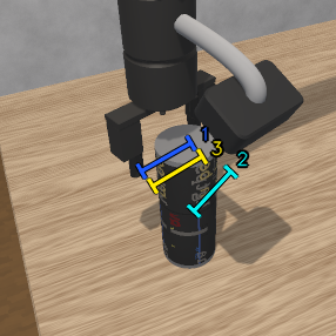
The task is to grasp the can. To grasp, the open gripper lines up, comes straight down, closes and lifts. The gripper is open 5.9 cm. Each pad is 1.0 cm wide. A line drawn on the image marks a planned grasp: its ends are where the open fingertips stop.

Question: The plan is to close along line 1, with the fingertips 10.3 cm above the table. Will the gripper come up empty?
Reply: Yes.
